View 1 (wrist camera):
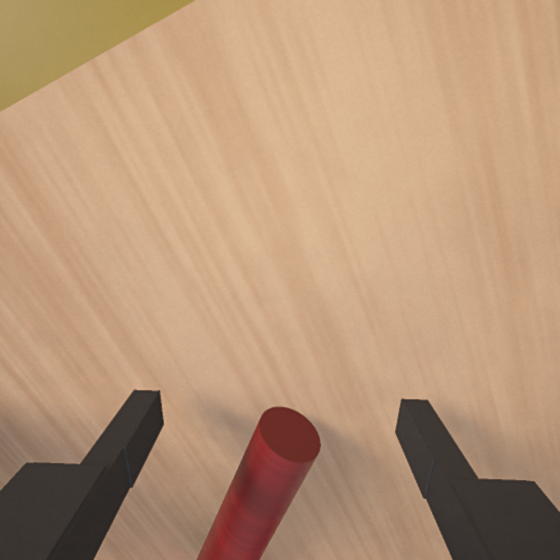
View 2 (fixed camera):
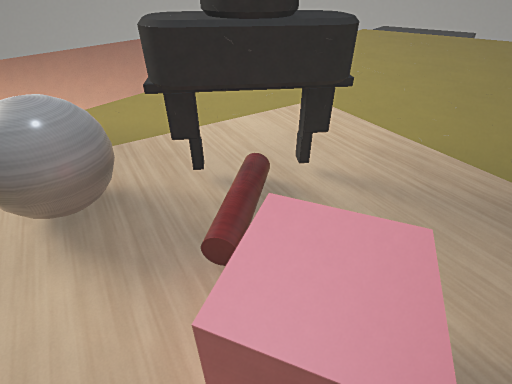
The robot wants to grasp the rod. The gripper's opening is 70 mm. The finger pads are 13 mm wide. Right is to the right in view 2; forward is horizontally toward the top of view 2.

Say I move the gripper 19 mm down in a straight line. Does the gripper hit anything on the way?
Yes.
